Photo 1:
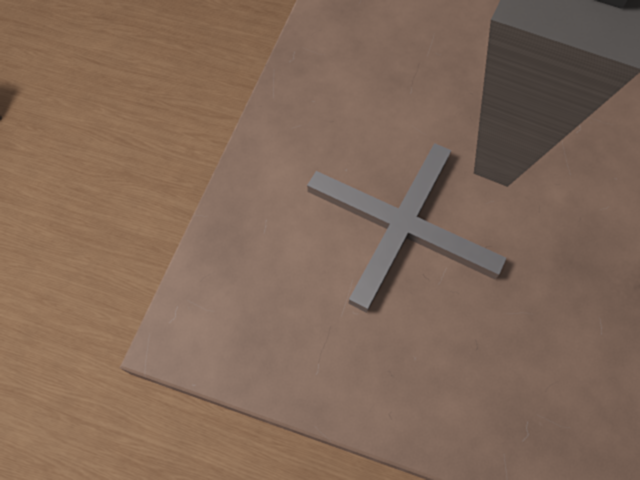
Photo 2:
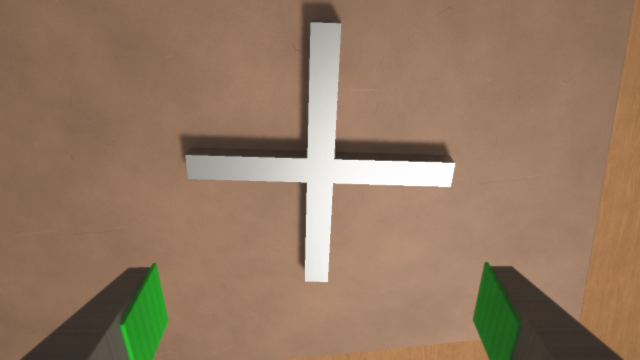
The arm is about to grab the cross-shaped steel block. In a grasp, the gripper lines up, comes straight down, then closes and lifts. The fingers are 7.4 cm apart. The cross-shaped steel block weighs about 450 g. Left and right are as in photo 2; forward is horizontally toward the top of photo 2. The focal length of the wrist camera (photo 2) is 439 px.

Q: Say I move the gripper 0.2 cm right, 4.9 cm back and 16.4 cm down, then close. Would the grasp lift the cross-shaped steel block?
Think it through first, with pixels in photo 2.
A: Open fingertips: [262, 173] and [382, 172]
Their height above the table: 0.6 cm
Way in: a finger hits the cross-shaped steel block at [383, 184].
Answer: No

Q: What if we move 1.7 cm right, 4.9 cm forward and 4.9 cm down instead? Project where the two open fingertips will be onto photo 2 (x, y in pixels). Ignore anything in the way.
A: [249, 40] and [510, 39]

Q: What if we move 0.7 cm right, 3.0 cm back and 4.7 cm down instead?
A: [237, 268] and [441, 267]
